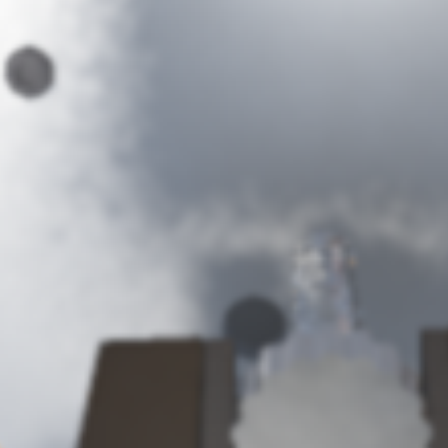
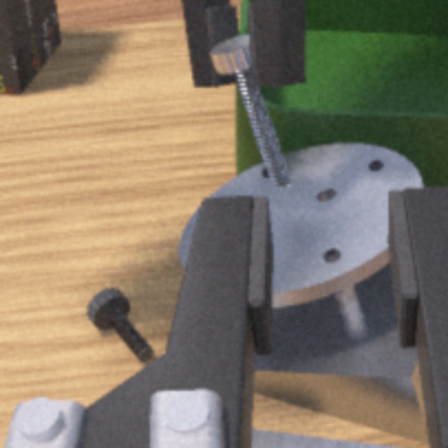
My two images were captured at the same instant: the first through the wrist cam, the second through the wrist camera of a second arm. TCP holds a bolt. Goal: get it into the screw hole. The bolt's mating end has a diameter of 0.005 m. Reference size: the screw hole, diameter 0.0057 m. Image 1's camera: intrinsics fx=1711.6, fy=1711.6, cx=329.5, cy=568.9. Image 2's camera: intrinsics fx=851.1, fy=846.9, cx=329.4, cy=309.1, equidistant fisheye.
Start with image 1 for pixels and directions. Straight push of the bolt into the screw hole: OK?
Not yet. Swing the bolt's rear end 2.0° to the left and 2.8° toward the top of the picture, pivoting on its tip. Move the bolt 6 mm to the left and 8 mm toward the bottom of the picture. Then guide it straight in.
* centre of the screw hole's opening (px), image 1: (254, 328)
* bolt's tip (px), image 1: (323, 260)
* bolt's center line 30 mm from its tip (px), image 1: (329, 391)
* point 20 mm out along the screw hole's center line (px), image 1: (239, 400)
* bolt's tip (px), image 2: (282, 185)
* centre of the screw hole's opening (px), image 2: (326, 195)
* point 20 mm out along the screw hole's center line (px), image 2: (305, 130)
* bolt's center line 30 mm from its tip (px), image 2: (246, 80)
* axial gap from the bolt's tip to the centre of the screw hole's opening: 8 mm
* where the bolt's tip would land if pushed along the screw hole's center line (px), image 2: (291, 208)
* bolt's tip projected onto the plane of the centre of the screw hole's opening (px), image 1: (325, 239)
